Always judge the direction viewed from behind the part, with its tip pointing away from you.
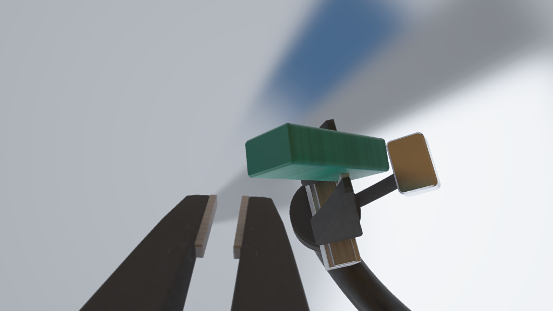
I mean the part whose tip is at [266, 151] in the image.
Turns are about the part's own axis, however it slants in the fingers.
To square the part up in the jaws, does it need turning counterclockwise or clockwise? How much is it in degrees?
Clockwise, 8°
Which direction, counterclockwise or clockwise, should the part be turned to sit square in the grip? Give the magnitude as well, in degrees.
Clockwise, 8°
